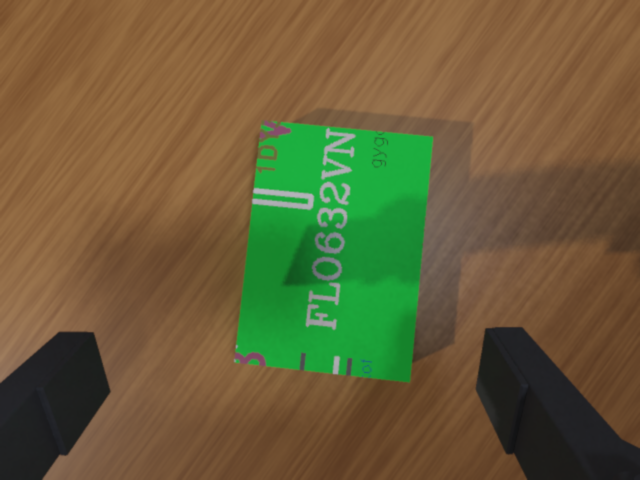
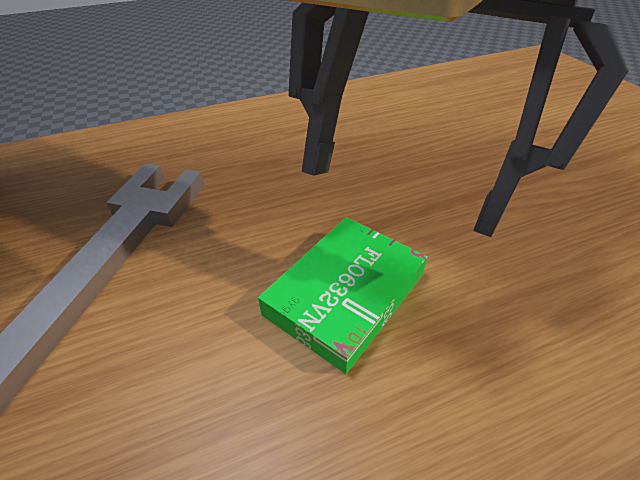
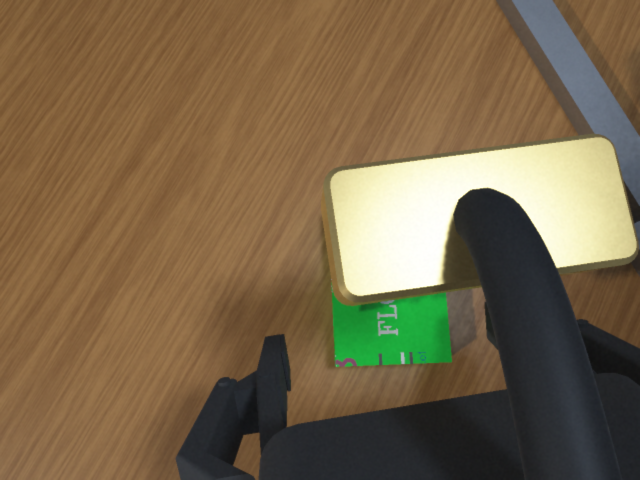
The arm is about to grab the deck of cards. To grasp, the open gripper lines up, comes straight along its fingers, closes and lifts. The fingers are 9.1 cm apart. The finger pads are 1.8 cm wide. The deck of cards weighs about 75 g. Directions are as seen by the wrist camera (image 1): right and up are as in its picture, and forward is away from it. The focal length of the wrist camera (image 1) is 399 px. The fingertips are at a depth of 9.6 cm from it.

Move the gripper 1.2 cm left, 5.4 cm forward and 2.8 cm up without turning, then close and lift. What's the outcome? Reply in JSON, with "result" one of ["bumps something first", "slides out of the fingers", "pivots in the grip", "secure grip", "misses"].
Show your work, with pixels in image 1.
Open fingertips: (148, 245) and (389, 241)
Their height above the table: 0.9 cm
Way in: a finger hits the deck of cards at (399, 279).
Answer: {"result": "bumps something first"}
